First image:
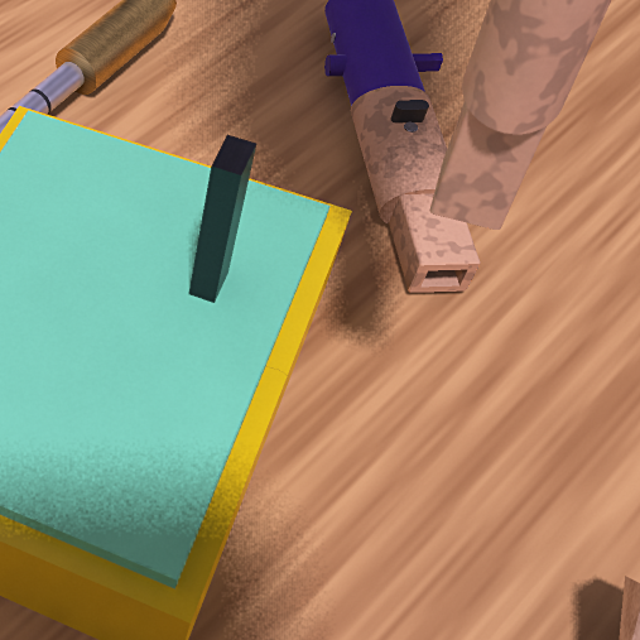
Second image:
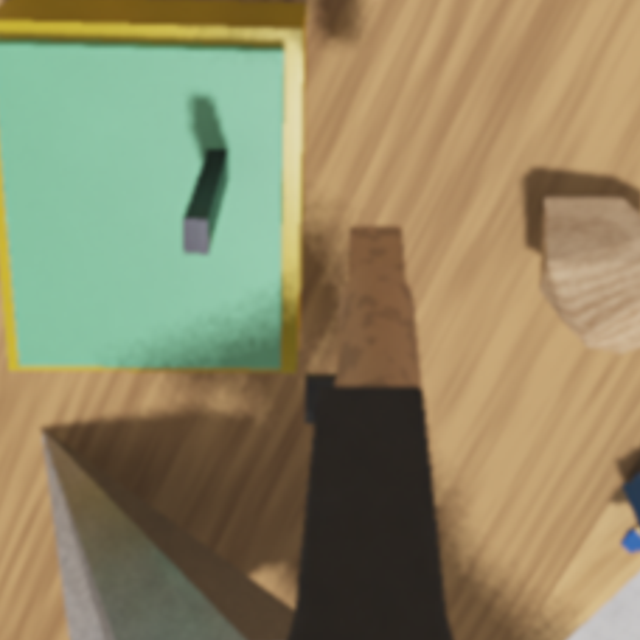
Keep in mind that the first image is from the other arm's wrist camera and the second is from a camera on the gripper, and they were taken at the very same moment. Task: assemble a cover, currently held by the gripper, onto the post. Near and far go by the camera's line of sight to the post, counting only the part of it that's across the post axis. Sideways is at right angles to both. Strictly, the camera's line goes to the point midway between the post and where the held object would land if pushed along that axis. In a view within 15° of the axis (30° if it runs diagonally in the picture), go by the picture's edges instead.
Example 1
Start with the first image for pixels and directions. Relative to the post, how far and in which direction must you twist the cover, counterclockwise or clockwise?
Twist it 2° clockwise.
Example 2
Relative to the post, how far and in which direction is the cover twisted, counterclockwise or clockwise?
It's twisted 2° counterclockwise.
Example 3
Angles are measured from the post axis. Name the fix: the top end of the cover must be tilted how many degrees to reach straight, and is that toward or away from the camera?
2 degrees toward the camera
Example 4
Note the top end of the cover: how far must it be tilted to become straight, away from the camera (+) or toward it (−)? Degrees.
-2°
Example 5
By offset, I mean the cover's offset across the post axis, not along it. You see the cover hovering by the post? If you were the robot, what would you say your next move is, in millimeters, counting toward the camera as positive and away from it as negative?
-1 mm
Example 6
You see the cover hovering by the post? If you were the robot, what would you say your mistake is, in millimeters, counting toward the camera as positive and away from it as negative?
+1 mm
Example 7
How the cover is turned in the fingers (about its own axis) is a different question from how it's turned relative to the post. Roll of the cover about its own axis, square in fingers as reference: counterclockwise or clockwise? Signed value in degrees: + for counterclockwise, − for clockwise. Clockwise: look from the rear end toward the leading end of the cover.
0
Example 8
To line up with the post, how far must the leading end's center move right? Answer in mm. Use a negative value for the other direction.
-32
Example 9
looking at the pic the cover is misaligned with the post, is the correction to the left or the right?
to the left
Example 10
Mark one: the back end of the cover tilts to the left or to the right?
left
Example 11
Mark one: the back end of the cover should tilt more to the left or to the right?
right
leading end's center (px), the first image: (470,194)
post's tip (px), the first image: (234,154)
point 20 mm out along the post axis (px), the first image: (255,45)
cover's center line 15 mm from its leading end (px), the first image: (506,106)
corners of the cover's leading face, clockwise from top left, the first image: (443,158), (511,174), (499,232), (428,214)
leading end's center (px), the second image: (376,255)
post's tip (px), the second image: (195,237)
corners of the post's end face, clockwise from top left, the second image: (182,219), (208,219), (208,254), (183,254)
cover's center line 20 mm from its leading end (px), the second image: (376,320)
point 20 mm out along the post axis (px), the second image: (175,302)
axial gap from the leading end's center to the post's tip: 6 mm
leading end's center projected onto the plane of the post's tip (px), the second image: (374,238)
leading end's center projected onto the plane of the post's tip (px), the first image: (457,222)
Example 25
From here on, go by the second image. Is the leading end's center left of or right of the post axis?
right
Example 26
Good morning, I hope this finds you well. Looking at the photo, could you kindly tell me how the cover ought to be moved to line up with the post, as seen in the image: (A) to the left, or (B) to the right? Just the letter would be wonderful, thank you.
A
